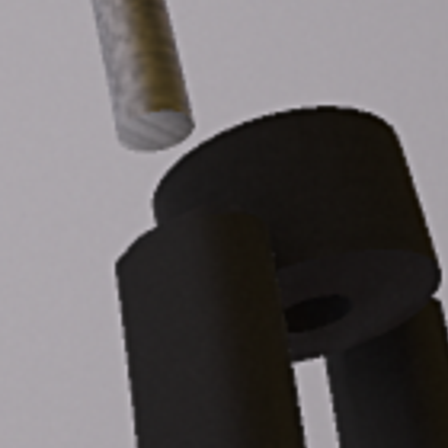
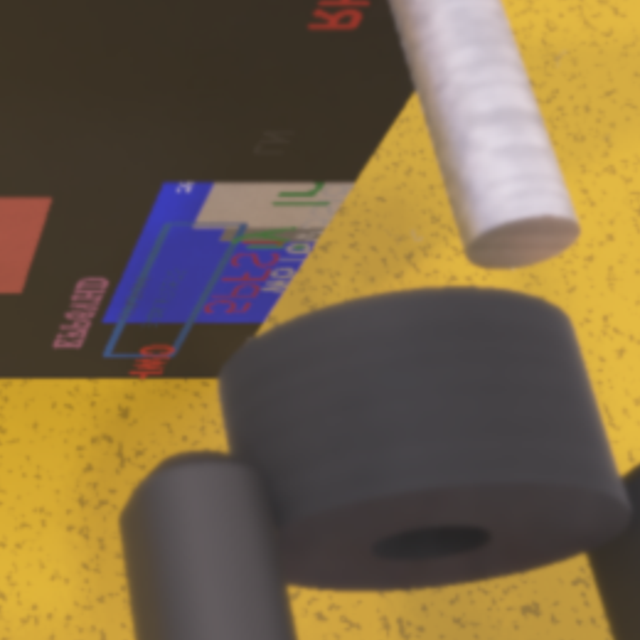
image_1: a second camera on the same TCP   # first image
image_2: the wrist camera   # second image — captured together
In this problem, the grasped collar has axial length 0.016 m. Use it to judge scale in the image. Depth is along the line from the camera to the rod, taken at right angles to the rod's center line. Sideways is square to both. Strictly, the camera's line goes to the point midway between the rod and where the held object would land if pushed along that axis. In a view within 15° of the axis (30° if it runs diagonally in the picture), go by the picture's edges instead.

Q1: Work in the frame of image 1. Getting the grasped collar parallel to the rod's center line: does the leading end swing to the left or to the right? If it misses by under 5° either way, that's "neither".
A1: neither
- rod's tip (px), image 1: (156, 132)
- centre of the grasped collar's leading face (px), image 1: (276, 178)
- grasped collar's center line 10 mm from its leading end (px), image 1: (298, 262)
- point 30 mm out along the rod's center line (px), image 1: (202, 397)
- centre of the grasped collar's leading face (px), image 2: (387, 361)
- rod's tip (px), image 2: (522, 243)
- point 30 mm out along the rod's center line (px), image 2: (636, 597)
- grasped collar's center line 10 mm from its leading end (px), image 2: (414, 472)
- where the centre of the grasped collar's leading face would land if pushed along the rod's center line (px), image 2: (370, 292)
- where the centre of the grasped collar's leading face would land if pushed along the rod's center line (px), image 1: (263, 124)
